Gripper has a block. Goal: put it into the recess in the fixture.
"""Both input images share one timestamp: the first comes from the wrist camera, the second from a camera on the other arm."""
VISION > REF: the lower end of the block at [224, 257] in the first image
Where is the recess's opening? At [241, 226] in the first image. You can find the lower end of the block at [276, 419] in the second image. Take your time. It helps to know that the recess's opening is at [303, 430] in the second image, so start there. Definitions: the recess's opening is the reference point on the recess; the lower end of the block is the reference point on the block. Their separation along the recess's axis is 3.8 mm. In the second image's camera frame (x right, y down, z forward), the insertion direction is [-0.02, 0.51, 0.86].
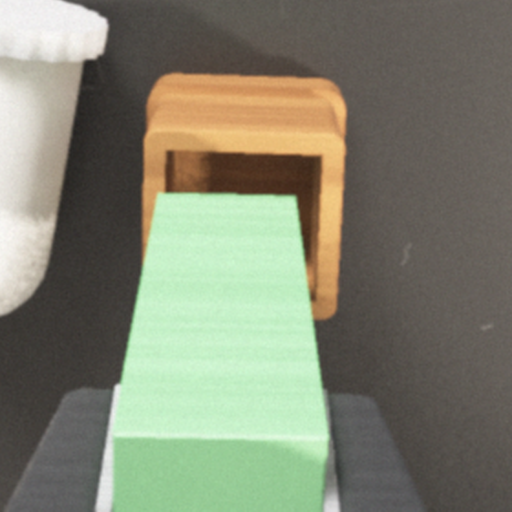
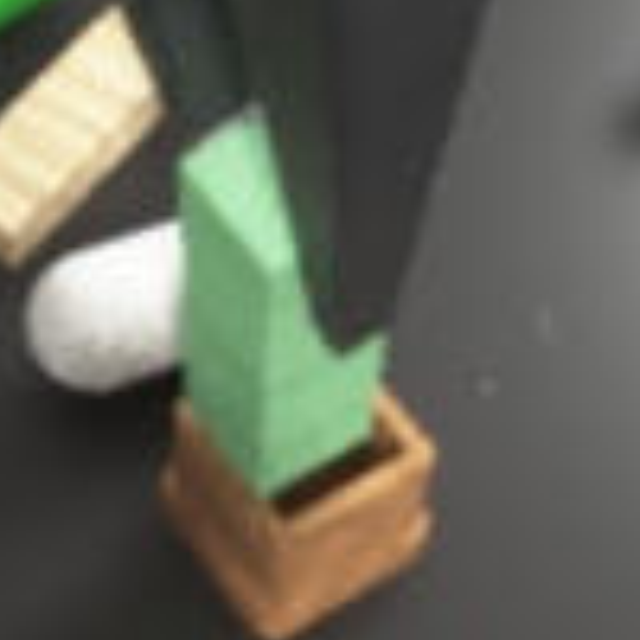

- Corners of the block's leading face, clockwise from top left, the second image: [185, 403], [293, 341], [368, 435], [259, 501]
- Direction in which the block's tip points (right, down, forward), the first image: [-0.01, -0.27, 0.96]
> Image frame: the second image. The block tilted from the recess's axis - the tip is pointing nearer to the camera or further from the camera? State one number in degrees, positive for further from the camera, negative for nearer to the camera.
+3
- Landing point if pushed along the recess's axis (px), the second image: [275, 430]
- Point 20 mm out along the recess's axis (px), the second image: [311, 369]
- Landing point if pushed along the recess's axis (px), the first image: [225, 248]
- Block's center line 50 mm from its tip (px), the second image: [286, 258]
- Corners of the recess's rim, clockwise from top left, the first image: [165, 149], [323, 154], [316, 301], [163, 296]
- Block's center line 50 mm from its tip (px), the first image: [220, 422]
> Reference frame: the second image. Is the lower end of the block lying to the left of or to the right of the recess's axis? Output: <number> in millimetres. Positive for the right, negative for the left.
-5.0
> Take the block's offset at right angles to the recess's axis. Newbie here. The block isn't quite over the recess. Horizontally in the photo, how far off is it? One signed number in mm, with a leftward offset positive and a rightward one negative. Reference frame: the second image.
+5.0 mm
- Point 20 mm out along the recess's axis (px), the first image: [239, 272]
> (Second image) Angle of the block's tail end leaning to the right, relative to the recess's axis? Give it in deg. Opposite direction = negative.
-1
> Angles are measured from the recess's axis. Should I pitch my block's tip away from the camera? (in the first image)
Yes.
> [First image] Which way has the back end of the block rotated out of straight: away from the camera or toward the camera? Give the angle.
Away from the camera, 2°
